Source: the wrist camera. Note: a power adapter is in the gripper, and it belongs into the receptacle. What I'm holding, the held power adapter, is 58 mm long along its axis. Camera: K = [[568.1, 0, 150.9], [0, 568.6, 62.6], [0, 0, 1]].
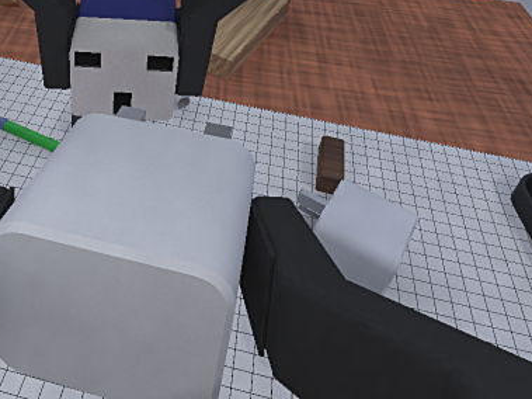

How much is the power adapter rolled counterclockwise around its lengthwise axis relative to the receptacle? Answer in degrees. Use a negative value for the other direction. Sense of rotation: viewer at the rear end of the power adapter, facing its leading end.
0.7
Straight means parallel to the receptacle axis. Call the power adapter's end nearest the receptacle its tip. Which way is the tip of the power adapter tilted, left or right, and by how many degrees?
Right, 14.0 degrees
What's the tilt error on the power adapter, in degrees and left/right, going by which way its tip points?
14.0° right
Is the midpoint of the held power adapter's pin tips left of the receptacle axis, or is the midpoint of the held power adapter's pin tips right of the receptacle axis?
Right
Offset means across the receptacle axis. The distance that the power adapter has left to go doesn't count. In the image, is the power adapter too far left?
No
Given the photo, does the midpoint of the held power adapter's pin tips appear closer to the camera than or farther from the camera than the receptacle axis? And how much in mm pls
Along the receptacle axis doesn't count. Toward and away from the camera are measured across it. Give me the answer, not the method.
Closer, 5.8 mm
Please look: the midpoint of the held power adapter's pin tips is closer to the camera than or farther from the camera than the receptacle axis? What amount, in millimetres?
Closer, 5.8 mm
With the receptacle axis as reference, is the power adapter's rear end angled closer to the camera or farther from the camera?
Closer
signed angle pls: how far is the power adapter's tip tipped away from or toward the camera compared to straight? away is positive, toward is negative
+14.3°
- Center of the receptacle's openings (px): (123, 85)
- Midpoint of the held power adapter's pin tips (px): (172, 153)
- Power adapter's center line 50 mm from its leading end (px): (114, 296)
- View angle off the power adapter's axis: 33.5°
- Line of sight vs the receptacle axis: 39.7°
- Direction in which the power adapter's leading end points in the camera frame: [0.24, -0.37, 0.90]
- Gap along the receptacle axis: 34.2 mm
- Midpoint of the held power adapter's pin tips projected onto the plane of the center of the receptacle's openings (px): (169, 72)
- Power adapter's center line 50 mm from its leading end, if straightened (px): (177, 346)
